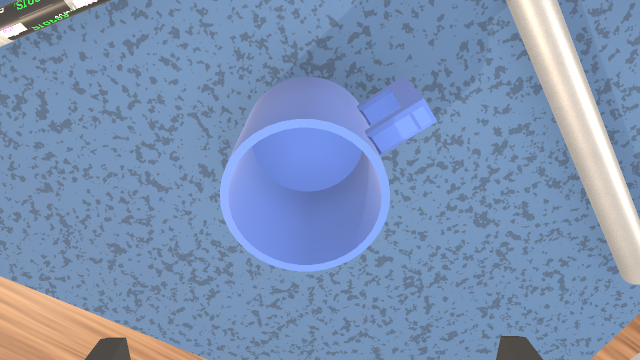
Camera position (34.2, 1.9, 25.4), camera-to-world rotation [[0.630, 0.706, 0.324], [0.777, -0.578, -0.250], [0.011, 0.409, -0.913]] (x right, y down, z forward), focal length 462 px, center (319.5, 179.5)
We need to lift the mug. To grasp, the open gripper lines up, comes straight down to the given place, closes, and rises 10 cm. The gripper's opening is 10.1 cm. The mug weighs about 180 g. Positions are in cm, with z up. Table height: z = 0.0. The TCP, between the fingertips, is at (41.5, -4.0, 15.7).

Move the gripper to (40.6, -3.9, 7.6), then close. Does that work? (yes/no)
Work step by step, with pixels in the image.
Open fingertips: (184, 195) and (421, 195)
Their height above the table: 7.6 cm
Way in: clear.
The fingers overlap it by 0.4 cm from their tips.
Width at the pads: 7.0 cm
Once gripped, the pads press on it head-on.
Weight: about 180 g
Center of mass: (317, 154), 0.8 cm horizontally from the middle of where it's gripped
The pads can hold that.
Answer: yes

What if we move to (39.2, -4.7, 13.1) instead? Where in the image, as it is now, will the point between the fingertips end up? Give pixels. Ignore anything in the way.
(252, 256)

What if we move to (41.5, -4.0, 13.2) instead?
(314, 290)
